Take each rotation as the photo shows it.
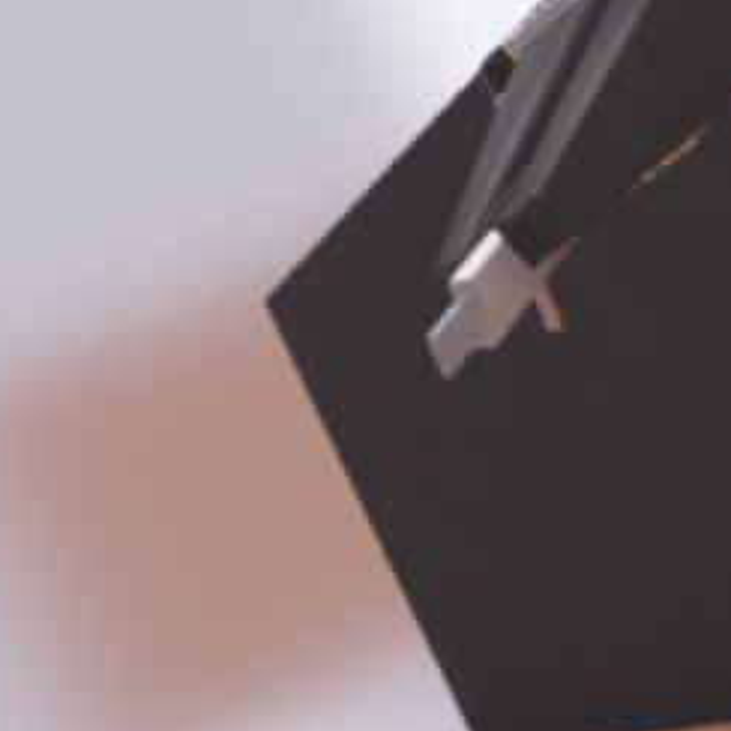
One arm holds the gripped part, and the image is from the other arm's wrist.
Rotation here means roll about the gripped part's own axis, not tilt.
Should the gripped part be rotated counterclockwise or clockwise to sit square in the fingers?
counterclockwise
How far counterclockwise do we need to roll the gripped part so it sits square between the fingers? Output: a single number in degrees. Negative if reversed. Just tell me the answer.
23
